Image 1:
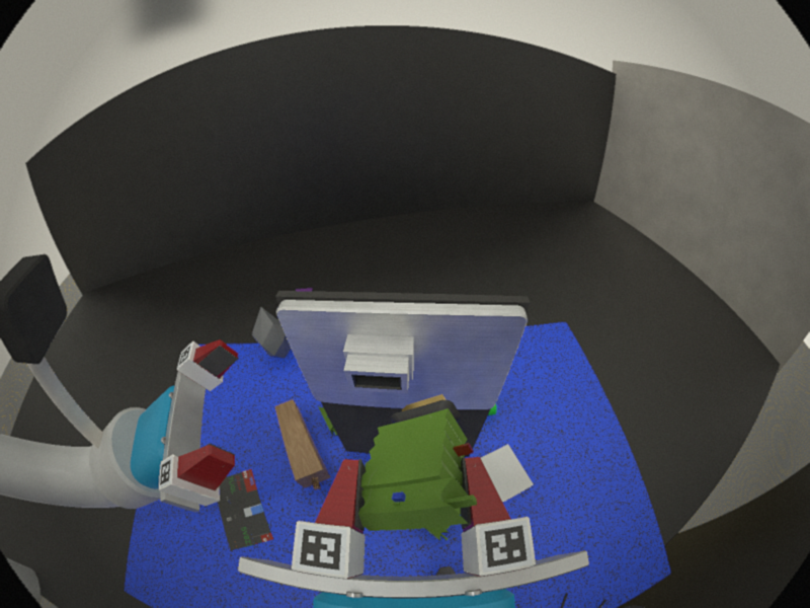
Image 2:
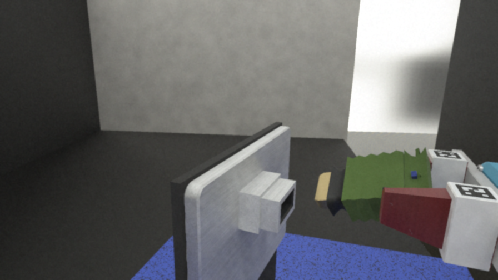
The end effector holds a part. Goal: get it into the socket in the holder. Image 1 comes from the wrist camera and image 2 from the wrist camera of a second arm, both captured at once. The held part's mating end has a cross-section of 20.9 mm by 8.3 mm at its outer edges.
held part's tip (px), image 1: (427, 405)
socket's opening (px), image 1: (376, 382)
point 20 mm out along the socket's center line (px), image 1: (371, 418)
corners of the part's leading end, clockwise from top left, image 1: (406, 405), (442, 394), (448, 405), (413, 415)
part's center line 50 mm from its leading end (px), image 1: (409, 499)
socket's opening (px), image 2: (287, 205)
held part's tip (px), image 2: (319, 191)
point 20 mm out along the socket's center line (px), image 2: (324, 213)
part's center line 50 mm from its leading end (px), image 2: (410, 183)
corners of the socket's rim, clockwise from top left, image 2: (293, 189), (292, 205), (280, 222), (281, 205)
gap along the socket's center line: 12 mm
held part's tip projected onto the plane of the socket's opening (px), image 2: (299, 187)
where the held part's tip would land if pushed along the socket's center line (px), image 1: (427, 383)
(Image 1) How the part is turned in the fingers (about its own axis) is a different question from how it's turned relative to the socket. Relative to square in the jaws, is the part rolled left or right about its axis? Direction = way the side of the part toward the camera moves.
left
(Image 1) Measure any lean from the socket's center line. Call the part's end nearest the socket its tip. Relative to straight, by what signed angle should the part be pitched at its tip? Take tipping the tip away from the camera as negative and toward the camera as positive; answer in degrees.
+18°
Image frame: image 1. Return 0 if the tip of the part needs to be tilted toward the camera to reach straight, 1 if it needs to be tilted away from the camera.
0
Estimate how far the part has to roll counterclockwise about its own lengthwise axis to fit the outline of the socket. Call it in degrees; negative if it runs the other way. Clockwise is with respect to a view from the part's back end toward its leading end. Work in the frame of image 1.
-30
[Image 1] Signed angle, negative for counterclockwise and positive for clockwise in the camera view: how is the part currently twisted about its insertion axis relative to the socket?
-30°
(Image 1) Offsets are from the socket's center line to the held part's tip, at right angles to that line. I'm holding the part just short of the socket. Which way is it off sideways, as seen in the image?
Right.
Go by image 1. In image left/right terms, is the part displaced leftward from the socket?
No
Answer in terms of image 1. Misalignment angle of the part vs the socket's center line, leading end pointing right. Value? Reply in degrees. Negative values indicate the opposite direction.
8
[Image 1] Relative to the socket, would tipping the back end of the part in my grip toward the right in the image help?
Yes
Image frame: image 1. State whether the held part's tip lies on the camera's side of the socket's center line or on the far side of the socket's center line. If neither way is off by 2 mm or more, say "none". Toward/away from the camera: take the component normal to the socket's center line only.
camera's side
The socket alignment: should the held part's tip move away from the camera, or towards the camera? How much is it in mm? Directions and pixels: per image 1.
away, 3 mm
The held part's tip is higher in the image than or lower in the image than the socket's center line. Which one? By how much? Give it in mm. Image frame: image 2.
higher, 11 mm
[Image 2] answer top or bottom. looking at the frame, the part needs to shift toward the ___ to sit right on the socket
bottom
